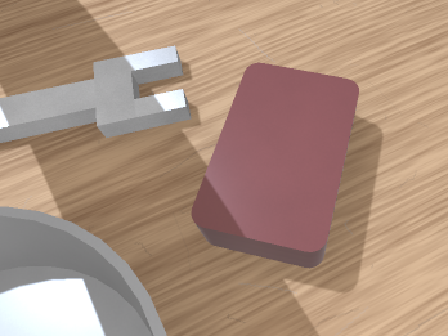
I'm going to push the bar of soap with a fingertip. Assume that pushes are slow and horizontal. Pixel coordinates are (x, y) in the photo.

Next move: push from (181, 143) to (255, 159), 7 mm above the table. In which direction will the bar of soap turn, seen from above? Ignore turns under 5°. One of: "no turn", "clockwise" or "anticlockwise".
no turn
